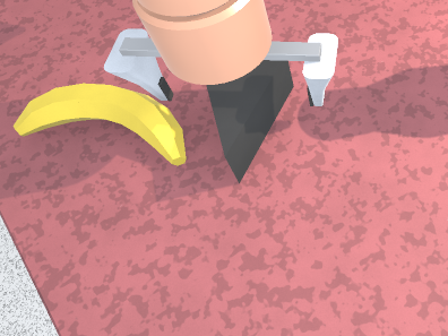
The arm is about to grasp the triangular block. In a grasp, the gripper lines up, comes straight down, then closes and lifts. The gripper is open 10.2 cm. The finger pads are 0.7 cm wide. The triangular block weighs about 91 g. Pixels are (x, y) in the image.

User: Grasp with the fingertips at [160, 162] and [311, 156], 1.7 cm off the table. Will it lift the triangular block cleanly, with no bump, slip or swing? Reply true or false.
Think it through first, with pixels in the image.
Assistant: Way in: clear.
The fingers overlap it by 2.0 cm from their tips.
Width at the pads: 0.8 cm
Once gripped, the pads press on it about 20° from head-on.
Weight: about 91 g
Center of mass: [243, 101], 4.8 cm horizontally from the middle of where it's gripped
The pads can hold that.
Answer: true
